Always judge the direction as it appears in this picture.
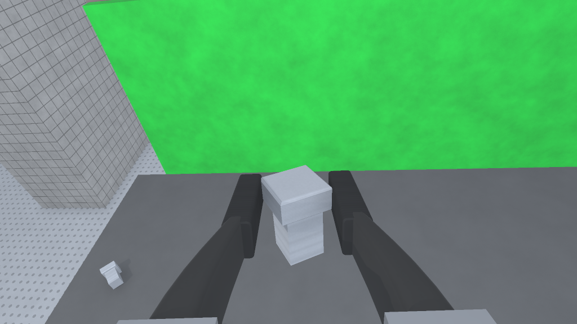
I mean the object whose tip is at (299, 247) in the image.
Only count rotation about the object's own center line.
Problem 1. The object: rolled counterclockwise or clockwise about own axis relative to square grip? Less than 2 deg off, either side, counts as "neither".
counterclockwise
